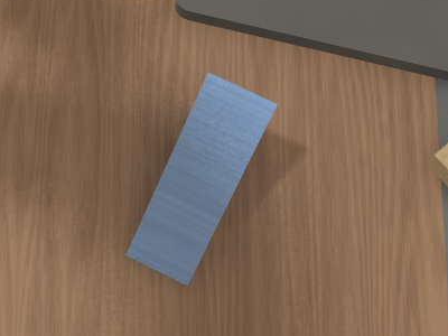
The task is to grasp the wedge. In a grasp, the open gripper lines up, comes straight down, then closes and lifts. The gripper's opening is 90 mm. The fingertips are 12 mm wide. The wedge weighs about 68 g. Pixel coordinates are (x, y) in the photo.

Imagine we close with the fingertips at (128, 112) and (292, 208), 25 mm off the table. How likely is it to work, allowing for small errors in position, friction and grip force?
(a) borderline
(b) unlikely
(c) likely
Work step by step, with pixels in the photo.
Way in: clear.
The fingers overlap it by 13 mm from their tips.
Width at the pads: 34 mm
Once gripped, the pads press on it about 5° from head-on.
Weight: about 68 g
Center of mass: (207, 166), 2 mm horizontally from the middle of where it's gripped
The pads can hold that.
Answer: c
